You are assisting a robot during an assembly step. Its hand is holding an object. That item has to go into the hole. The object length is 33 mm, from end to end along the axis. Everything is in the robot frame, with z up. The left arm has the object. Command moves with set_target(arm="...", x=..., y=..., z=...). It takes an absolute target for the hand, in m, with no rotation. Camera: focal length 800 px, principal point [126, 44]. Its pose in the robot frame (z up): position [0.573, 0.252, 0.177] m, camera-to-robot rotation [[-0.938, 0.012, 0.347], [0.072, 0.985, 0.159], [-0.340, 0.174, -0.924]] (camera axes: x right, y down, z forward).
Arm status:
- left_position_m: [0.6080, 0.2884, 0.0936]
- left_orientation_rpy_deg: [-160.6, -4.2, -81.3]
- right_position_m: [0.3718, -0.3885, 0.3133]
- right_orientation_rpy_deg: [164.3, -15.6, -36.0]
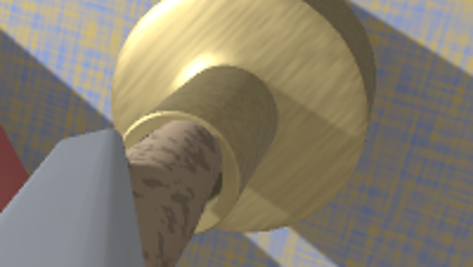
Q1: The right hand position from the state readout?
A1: [0.3718, -0.3885, 0.3133]
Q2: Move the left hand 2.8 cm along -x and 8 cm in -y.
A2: set_target(arm="left", x=0.5800, y=0.2084, z=0.0936)
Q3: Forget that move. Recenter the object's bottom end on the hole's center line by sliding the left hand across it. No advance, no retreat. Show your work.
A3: Now at [0.6080, 0.2884, 0.0936]
Move by [0.0026, 0.0038, 0.0000]
x: 0.6080 + 0.0026 = 0.6106
y: 0.2884 + 0.0038 = 0.2922
z: 0.0936 + 0.0000 = 0.0936
Final answer: set_target(arm="left", x=0.6106, y=0.2922, z=0.0936)
